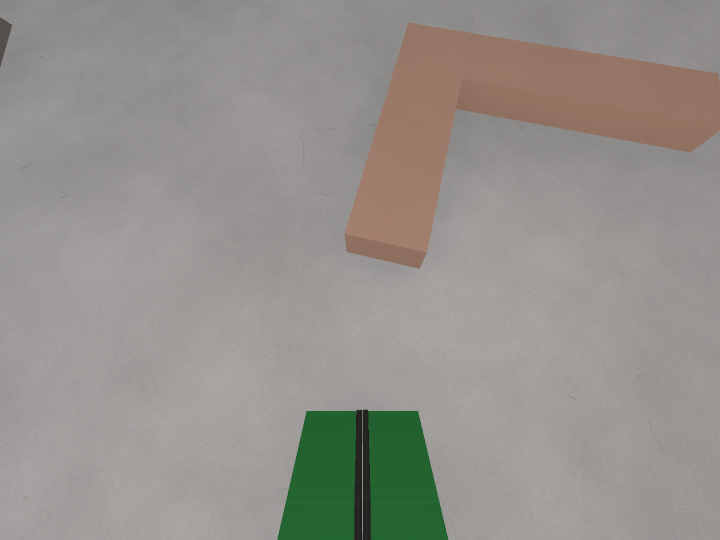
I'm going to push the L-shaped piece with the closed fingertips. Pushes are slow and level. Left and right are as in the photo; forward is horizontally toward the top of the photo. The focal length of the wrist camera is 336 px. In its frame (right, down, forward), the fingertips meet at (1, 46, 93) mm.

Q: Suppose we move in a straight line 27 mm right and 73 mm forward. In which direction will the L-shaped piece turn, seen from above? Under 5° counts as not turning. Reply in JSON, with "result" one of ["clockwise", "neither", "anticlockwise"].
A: {"result": "neither"}
